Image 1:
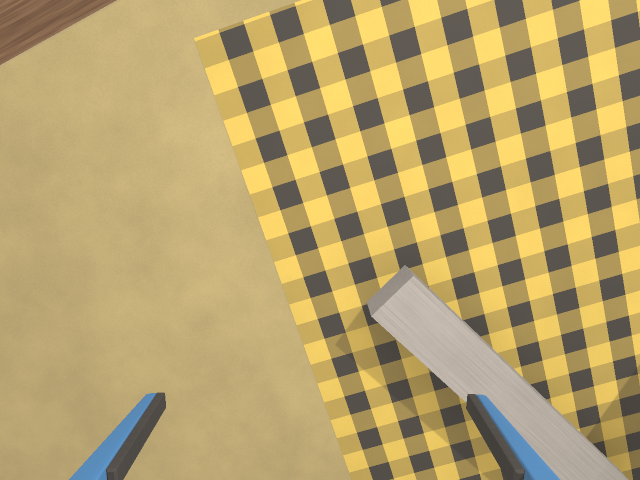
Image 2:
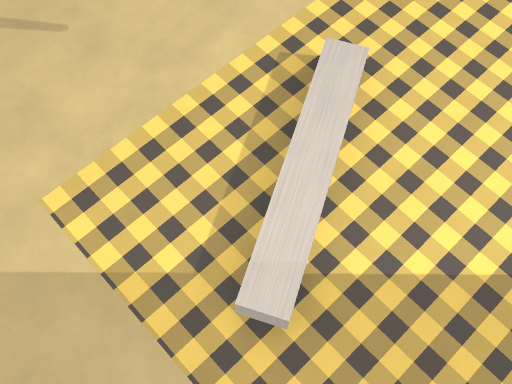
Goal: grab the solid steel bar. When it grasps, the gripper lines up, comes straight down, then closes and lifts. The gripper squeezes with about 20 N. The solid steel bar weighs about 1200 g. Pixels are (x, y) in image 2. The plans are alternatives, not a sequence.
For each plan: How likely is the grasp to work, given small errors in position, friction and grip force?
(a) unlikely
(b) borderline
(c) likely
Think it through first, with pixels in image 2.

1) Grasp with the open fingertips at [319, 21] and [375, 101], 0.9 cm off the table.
Way in: clear.
The fingers overlap it by 1.2 cm from their tips.
They meet a corner or a slope.
That's too steep for friction to hold.
Answer: a

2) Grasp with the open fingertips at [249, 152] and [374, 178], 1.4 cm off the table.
Way in: clear.
The fingers overlap it by 0.8 cm from their tips.
Width at the pads: 3.2 cm
Once gripped, the pads press on it about 5° from head-on.
Weight: about 1200 g
Center of mass: [308, 168], 0.1 cm horizontally from the middle of where it's gripped
The pads can hold that.
Answer: c

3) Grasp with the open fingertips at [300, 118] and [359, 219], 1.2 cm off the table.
Way in: a finger hits the solid steel bar at [301, 110].
Answer: a

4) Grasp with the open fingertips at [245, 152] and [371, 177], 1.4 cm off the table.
Way in: clear.
The fingers overlap it by 0.7 cm from their tips.
Width at the pads: 3.3 cm
Once gripped, the pads press on it about 5° from head-on.
Weight: about 1200 g
Center of mass: [308, 168], 0.1 cm horizontally from the middle of where it's gripped
The pads can hold that.
Answer: c

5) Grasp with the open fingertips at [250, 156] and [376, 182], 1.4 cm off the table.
Way in: clear.
The fingers overlap it by 0.8 cm from their tips.
Width at the pads: 3.3 cm
Once gripped, the pads press on it about 5° from head-on.
Weight: about 1200 g
Center of mass: [308, 168], 0.2 cm horizontally from the middle of where it's gripped
The pads can hold that.
Answer: c

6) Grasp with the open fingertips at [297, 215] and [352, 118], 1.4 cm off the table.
Way in: a finger hits the solid steel bar at [300, 215].
Answer: a
